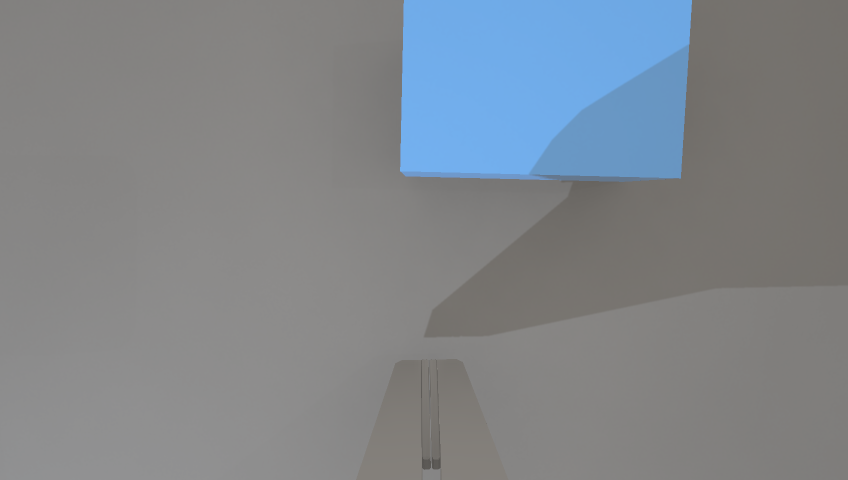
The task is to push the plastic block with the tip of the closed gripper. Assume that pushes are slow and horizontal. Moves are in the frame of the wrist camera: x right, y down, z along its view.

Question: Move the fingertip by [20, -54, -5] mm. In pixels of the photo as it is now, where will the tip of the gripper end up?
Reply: [511, 143]

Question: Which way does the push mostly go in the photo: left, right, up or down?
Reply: up

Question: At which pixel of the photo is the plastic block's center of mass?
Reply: [528, 100]

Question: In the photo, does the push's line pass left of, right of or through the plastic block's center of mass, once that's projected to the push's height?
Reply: Through it

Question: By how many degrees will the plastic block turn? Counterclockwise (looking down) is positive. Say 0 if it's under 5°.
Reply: 0

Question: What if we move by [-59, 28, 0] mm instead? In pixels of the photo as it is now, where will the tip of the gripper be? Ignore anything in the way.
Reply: [191, 478]
